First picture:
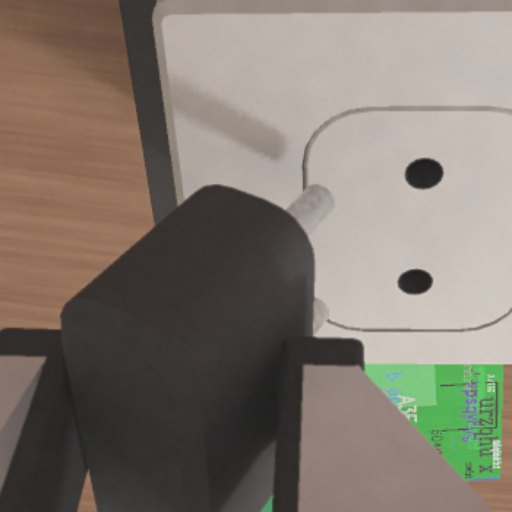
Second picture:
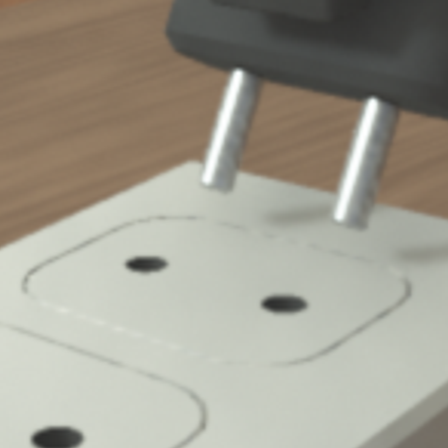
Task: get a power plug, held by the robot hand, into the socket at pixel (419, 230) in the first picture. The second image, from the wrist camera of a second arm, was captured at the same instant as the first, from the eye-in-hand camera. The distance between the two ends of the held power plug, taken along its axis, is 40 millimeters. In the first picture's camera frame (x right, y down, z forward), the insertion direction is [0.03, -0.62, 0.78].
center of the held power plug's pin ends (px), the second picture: [278, 208]
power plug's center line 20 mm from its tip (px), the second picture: [326, 45]
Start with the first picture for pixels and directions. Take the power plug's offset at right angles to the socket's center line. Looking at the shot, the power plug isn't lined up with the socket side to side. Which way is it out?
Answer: Left
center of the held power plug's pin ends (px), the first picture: [319, 254]
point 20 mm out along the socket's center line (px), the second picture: [208, 113]
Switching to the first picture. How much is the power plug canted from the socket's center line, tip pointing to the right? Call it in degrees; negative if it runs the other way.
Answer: +28
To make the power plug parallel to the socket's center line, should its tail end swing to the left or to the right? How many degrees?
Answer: right, 28°
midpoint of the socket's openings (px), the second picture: [212, 283]
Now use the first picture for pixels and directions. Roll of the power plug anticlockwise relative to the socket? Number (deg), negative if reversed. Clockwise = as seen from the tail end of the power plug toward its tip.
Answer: -2
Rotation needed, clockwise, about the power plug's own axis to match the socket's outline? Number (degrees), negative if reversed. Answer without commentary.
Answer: -2
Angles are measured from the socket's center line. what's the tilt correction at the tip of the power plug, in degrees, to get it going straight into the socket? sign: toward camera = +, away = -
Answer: +4°
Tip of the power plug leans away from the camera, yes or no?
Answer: Yes
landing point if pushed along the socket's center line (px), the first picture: [319, 232]
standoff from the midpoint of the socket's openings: 4.6 mm
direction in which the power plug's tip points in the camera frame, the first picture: [0.50, -0.52, 0.69]
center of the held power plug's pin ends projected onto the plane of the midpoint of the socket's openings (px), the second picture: [278, 245]
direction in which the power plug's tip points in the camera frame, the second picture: [-0.29, 0.95, -0.04]
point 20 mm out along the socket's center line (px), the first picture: [432, 337]
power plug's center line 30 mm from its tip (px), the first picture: [187, 405]
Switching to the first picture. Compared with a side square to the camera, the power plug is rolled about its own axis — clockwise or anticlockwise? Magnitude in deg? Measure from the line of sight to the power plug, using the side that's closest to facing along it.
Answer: anticlockwise, 29°
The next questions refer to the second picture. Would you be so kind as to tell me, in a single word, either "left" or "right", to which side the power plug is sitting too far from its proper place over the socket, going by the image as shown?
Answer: right
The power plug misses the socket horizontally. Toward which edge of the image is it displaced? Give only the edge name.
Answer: right
